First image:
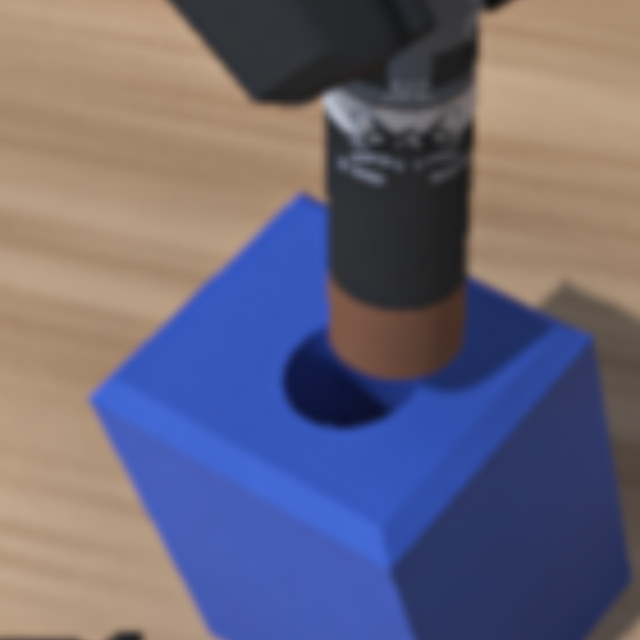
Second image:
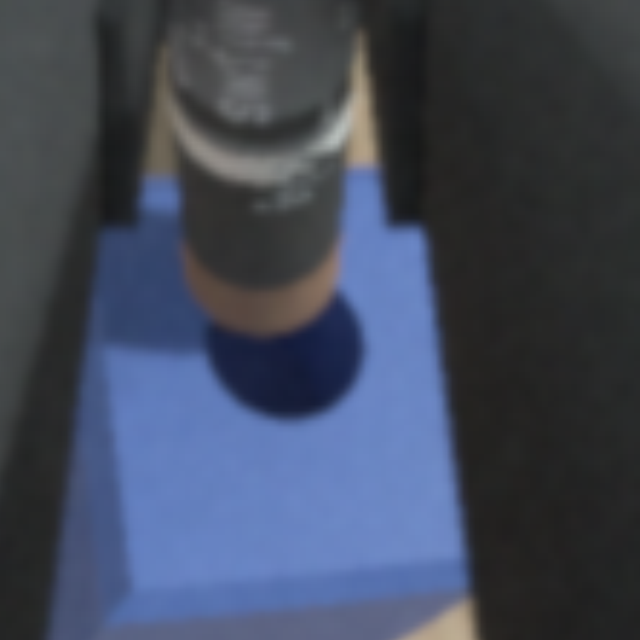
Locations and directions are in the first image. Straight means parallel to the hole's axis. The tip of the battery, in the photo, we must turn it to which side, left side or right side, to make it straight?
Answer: right

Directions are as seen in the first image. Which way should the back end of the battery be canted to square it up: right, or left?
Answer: It should be canted left.

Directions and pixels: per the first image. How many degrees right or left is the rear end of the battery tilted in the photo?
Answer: 12° right.

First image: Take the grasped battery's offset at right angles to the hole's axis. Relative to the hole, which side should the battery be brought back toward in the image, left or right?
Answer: Left

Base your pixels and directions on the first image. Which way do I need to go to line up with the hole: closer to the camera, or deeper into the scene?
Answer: Deeper into the scene.

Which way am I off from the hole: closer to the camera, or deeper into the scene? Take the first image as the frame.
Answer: Closer to the camera.

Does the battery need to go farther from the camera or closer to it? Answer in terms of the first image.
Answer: Farther from the camera, by 2 mm.

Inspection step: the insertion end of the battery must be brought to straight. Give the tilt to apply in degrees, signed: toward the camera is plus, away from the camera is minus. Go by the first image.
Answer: -3°
